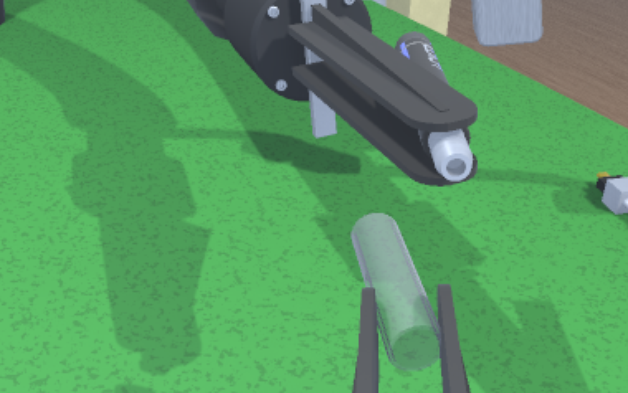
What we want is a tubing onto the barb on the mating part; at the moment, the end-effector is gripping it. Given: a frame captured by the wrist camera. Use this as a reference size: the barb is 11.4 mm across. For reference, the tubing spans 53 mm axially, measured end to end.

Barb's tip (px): (456,167)
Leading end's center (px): (374,232)
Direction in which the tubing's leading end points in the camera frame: [-0.20, -0.39, 0.90]
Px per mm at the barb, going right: 3.5
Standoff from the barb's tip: 3.1 mm
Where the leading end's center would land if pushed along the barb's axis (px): (374,227)
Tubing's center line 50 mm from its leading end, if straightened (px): (388,345)

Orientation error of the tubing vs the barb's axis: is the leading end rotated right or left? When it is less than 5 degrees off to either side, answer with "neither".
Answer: Left

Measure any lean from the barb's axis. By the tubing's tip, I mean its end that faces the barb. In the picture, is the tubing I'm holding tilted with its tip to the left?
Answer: Yes

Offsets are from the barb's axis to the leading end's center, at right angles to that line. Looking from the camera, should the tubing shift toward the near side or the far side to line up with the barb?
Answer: Near side

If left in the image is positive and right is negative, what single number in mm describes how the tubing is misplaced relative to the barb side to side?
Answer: +27.1 mm

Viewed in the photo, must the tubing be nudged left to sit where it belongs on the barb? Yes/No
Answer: No
